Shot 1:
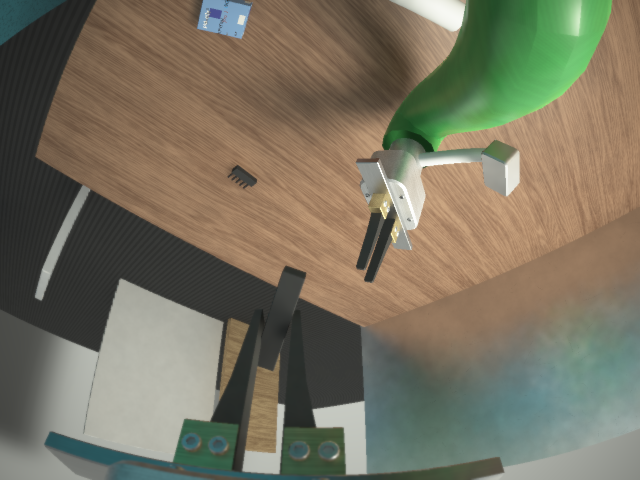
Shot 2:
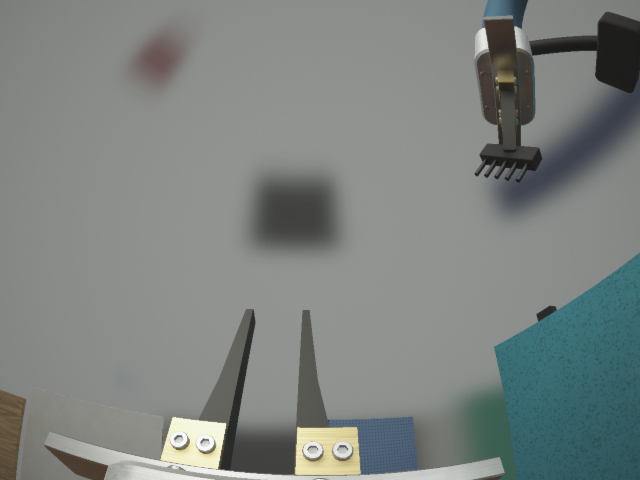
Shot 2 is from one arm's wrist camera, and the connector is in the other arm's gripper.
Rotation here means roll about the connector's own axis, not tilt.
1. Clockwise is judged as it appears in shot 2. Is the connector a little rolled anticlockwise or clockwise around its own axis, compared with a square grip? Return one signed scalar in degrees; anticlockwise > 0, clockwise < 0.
19

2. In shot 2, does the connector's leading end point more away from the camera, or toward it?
Toward

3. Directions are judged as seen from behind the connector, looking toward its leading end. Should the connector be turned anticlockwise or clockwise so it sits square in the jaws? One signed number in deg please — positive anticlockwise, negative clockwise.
19

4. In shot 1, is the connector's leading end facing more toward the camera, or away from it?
Away
